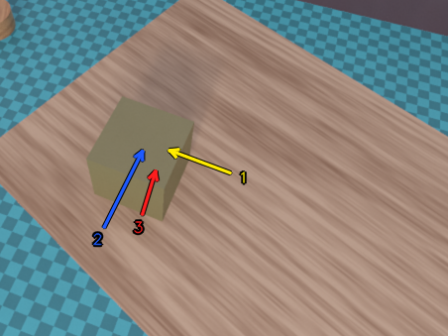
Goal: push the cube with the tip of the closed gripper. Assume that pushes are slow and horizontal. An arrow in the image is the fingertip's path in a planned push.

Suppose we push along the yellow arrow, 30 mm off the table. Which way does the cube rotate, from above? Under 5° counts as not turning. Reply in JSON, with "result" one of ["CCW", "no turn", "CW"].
{"result": "CCW"}
